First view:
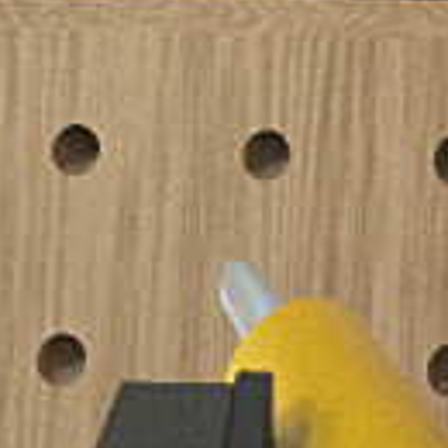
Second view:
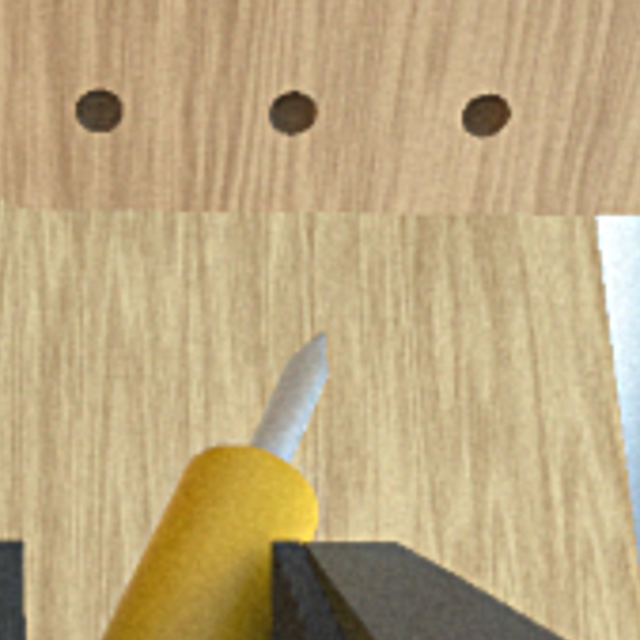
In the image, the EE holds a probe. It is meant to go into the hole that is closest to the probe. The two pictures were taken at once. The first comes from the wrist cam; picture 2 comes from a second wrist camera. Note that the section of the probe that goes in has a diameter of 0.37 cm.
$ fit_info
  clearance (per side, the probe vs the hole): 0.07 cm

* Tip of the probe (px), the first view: [227, 261]
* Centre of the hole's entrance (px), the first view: [266, 155]
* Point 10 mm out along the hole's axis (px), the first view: [255, 191]
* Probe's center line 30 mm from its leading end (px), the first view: [329, 433]
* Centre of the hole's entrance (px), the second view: [292, 113]
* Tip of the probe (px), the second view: [322, 334]
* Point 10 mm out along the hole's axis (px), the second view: [302, 162]
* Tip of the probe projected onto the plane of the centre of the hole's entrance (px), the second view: [286, 140]
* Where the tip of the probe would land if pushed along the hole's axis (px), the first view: [271, 123]
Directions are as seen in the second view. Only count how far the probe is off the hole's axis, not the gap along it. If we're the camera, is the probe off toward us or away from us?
away from us
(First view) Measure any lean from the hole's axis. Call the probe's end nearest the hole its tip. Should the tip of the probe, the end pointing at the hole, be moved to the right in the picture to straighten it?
Yes
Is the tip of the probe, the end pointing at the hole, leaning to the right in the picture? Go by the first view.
No
